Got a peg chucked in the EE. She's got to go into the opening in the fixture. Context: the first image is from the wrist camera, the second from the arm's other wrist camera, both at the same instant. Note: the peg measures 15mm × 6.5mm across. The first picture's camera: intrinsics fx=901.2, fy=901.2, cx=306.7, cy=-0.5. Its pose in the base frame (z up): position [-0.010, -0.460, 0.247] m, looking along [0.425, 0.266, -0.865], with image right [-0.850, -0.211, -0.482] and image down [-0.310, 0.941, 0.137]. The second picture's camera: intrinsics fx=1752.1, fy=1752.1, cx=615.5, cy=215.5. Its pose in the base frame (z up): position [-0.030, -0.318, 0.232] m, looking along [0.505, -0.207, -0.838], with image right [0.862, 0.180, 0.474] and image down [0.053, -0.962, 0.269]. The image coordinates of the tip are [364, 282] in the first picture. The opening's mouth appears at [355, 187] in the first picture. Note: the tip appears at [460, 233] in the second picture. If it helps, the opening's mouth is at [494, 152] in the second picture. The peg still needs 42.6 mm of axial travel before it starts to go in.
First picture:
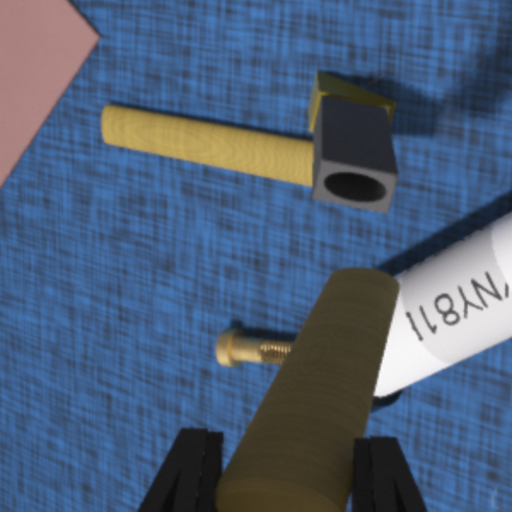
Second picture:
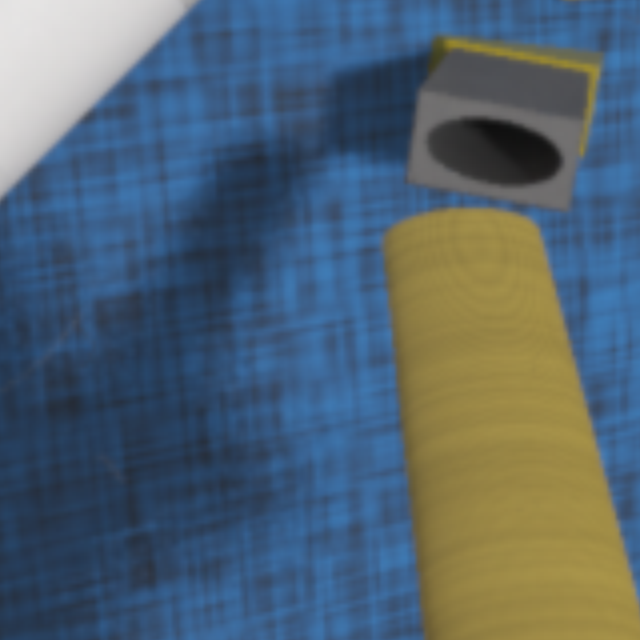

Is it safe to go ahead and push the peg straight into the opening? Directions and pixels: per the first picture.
Not yet. Swing the peg's rear end 8° right and 18° away from the camera, pivoting on its tip. Twist it 10° clockwise, as seen from its rear end. Then guide it straight in.
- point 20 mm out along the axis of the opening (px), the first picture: [358, 227]
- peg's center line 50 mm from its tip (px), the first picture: [329, 371]
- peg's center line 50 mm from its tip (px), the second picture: [525, 580]
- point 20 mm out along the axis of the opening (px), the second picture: [481, 184]
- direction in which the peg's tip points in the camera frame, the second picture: [-0.17, -0.48, 0.86]
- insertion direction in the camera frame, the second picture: [0.00, -0.21, 0.98]
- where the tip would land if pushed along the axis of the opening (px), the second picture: [491, 154]
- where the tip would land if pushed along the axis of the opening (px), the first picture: [356, 186]
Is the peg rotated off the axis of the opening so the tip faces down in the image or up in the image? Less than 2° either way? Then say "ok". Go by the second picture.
up
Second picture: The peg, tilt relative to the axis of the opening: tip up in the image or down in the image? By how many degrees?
up, 17°
